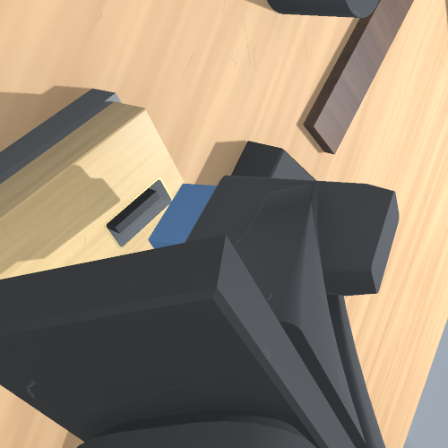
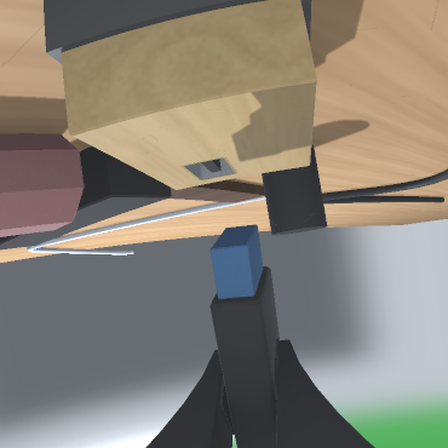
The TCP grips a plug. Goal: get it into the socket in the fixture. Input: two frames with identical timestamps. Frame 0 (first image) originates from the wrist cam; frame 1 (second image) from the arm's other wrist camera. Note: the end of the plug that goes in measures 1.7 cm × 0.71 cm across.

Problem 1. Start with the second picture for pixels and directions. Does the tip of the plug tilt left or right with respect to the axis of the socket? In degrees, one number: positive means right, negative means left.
1
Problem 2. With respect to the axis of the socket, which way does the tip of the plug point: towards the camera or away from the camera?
Towards
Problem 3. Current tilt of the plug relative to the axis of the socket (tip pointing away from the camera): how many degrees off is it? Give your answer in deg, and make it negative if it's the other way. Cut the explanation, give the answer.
-17
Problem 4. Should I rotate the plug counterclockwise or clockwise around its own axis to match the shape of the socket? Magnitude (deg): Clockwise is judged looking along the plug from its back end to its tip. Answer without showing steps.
4° clockwise
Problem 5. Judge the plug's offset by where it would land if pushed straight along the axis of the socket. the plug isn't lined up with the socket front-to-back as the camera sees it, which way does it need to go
back, away from the camera
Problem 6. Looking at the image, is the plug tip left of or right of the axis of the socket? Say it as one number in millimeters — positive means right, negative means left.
2
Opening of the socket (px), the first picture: [140, 212]
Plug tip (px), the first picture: [172, 220]
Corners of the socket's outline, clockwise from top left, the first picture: [105, 225], [159, 178], [172, 201], [121, 248]
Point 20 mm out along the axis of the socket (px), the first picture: [196, 233]
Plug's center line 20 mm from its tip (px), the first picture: [251, 228]
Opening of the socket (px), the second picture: [211, 169]
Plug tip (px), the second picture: [235, 235]
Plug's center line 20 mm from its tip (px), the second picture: [249, 327]
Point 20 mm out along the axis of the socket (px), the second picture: [227, 267]
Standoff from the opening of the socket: 14 mm
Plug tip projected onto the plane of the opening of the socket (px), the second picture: [223, 166]
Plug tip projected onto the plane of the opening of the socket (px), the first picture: [133, 206]
